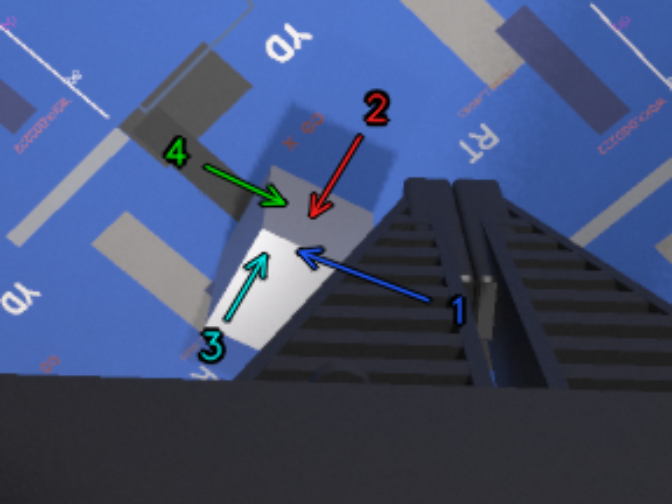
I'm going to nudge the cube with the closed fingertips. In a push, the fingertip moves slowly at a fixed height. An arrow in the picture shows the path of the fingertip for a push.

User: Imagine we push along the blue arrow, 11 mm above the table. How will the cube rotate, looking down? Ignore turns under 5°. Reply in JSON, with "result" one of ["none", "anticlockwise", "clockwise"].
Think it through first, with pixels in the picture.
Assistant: The push goes from [428, 300] to [300, 252].
In the picture, it goes mostly left.
The center of mass is at [293, 266]. Projected to the push's height, it's at [295, 249].
The push's line passes through the center of mass.
Pushing left, through the center of mass, slides it with almost no turn.
Answer: {"result": "none"}
